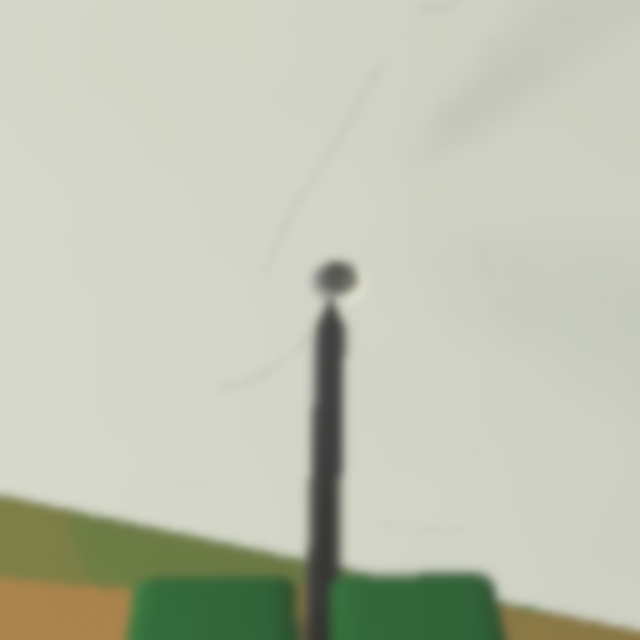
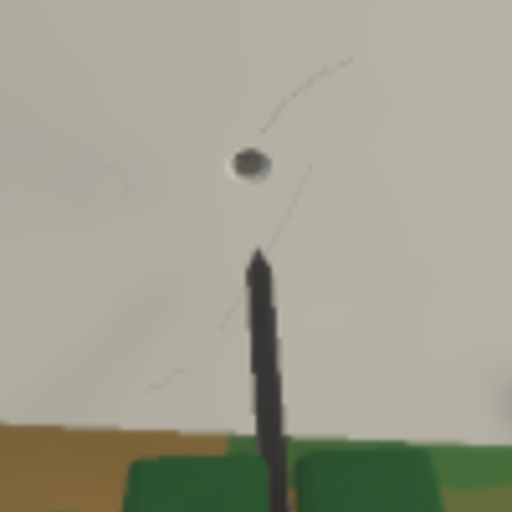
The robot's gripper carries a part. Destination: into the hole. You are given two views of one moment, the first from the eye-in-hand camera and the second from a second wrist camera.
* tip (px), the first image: (331, 299)
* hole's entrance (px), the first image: (338, 281)
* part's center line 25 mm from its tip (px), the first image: (323, 565)
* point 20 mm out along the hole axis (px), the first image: (309, 464)
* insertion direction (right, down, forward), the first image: [0.11, -0.62, 0.78]
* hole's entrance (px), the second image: (248, 166)
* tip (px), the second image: (257, 248)
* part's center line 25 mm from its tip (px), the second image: (272, 469)
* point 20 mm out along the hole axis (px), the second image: (279, 334)
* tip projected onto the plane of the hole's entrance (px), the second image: (248, 197)
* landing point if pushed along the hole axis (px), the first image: (340, 243)
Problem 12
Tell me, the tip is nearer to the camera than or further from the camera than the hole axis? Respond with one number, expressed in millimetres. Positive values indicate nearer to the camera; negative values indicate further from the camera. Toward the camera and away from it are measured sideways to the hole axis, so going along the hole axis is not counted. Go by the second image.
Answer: -3
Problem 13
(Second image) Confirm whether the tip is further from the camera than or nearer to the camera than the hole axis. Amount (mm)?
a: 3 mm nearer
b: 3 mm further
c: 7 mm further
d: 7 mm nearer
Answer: b
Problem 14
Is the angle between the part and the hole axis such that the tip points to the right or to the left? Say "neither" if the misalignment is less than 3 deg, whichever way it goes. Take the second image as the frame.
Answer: right
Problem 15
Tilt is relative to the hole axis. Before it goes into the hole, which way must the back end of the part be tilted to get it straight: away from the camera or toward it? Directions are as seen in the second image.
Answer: The back end must be tilted 4° away from the camera.
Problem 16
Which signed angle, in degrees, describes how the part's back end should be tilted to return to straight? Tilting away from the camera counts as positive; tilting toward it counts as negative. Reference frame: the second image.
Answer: +4°
